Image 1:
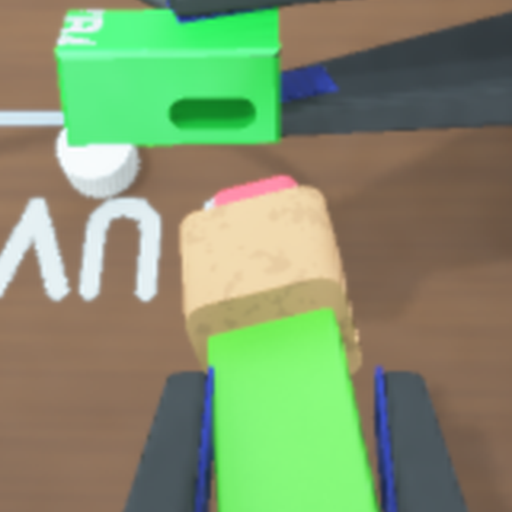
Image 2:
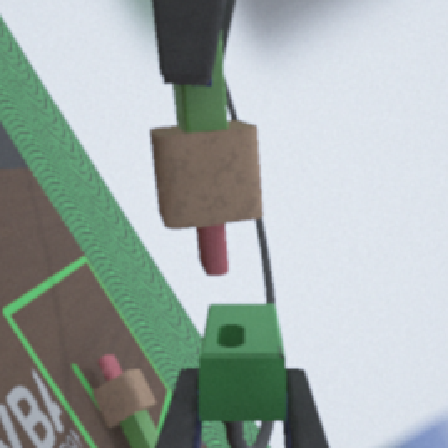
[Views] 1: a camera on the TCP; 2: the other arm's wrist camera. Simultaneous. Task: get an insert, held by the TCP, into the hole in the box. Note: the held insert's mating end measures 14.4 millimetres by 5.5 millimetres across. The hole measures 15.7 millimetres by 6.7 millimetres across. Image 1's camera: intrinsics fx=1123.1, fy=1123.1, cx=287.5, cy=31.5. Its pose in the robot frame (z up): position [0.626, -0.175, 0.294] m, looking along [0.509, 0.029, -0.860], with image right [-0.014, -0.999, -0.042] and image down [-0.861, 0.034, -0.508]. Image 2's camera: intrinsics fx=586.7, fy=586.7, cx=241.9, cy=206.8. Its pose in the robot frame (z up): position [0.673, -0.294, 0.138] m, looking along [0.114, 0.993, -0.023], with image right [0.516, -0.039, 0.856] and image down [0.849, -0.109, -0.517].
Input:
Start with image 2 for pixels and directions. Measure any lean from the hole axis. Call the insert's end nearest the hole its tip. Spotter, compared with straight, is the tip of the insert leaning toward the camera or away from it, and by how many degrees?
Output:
Away from the camera, 5.0°
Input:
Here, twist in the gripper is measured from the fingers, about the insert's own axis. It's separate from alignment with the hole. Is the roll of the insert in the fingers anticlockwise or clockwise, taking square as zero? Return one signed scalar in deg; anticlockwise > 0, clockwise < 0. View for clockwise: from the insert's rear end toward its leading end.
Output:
12.1
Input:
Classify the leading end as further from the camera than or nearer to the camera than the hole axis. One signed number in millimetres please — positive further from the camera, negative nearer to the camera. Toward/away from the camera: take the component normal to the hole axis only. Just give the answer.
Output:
-7.3
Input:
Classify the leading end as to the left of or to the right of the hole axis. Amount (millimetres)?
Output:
Left, 4.0 mm
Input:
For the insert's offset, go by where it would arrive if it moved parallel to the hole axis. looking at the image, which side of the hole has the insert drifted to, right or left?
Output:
left
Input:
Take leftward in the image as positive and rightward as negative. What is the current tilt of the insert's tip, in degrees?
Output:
-4.5°
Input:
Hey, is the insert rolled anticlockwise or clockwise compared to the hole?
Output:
Anticlockwise
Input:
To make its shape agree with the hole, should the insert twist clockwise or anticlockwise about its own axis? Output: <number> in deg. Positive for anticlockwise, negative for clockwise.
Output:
-12.5
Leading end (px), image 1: [255, 195]
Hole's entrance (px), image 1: [212, 113]
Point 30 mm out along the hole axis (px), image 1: [206, 219]
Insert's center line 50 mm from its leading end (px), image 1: [291, 455]
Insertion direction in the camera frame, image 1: [-0.03, -0.47, 0.88]
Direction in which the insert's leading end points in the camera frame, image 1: [-0.12, -0.54, 0.84]
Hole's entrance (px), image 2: [231, 335]
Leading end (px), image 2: [213, 266]
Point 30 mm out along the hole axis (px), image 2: [230, 213]
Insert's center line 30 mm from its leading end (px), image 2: [201, 134]
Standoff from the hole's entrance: 19.0 mm
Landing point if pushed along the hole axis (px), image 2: [214, 346]
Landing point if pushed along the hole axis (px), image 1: [255, 130]
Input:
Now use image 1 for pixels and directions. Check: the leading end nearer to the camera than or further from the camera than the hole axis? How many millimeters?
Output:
Further, 3.4 mm
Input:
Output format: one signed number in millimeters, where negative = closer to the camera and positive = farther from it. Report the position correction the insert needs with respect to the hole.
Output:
-3.4
